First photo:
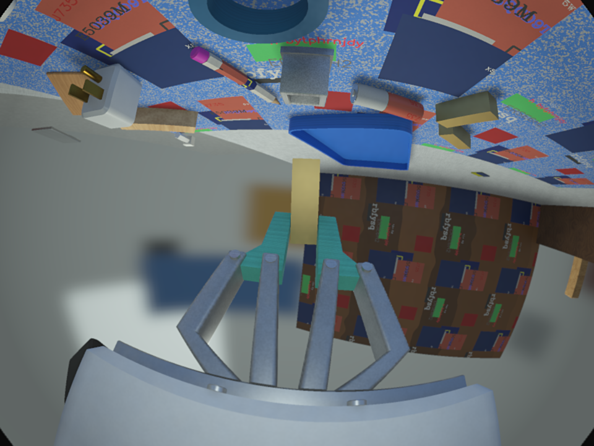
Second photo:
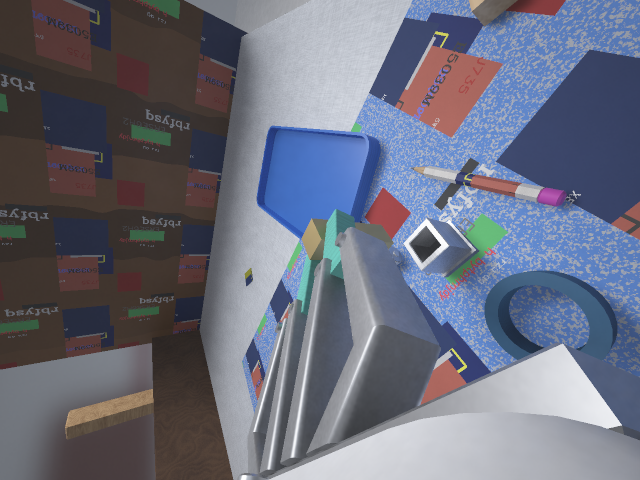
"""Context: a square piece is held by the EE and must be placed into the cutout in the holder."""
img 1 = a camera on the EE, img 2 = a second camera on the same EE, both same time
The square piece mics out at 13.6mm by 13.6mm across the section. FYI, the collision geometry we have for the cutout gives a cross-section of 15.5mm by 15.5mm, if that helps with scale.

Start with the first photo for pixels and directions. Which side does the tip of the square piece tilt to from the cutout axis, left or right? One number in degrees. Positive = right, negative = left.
-3

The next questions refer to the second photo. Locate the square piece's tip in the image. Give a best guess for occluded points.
(380, 242)

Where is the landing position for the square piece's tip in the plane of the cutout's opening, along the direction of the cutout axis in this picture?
(419, 249)

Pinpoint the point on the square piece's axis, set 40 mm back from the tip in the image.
(316, 239)

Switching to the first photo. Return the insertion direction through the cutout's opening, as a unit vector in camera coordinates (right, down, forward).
[0.08, -0.96, -0.27]

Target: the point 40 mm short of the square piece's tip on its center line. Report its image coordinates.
(303, 234)

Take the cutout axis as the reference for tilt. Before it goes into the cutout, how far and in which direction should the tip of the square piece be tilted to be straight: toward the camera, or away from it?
4° toward the camera

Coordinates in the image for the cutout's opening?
(304, 100)

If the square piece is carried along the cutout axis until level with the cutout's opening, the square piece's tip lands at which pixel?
(311, 100)

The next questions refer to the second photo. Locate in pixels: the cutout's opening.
(423, 244)

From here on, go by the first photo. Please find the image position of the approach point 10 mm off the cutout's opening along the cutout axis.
(302, 117)

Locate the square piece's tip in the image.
(306, 159)

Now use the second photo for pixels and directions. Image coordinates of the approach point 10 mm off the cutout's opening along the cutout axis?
(412, 242)
